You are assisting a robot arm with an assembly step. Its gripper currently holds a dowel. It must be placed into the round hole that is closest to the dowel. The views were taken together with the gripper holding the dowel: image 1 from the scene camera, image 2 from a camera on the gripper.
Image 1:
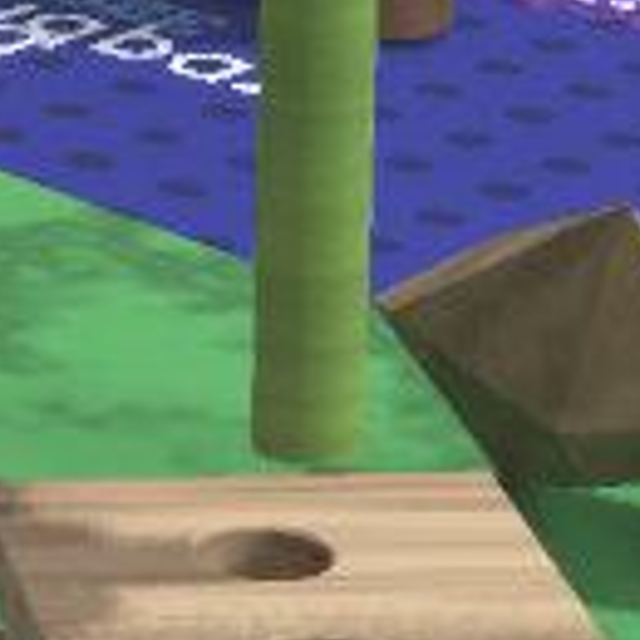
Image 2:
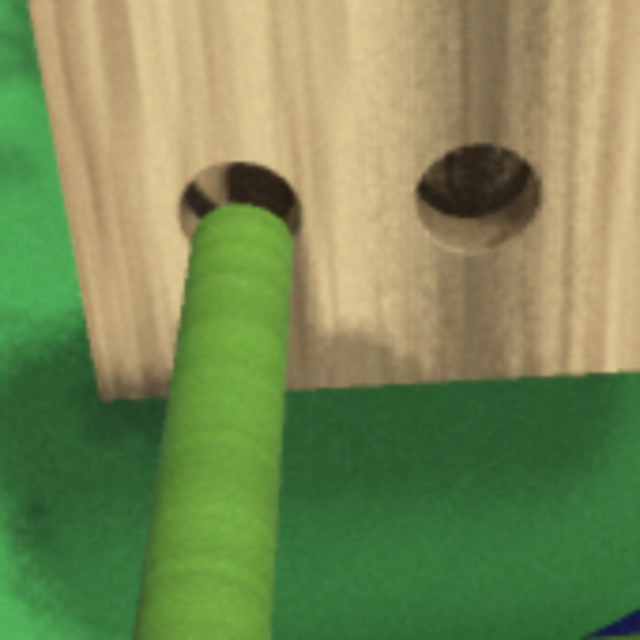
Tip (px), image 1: (307, 446)
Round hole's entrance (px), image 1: (262, 551)
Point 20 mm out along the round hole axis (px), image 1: (279, 351)
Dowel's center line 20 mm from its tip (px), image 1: (312, 239)
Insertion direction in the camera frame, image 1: [-0.05, 0.88, 0.47]
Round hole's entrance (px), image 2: (238, 216)
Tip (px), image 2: (242, 246)
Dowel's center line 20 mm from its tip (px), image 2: (228, 375)
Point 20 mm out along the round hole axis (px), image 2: (233, 324)
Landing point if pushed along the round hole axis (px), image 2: (244, 191)
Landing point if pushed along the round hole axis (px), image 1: (297, 554)
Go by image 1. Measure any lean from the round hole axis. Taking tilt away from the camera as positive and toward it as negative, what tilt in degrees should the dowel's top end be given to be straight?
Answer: -2°
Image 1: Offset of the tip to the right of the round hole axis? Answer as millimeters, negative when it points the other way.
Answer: 3.3
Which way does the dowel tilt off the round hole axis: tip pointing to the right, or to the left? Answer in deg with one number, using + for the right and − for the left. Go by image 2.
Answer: 2
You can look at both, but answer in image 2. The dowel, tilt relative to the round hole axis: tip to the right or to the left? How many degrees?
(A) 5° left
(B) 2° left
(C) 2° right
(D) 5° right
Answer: C
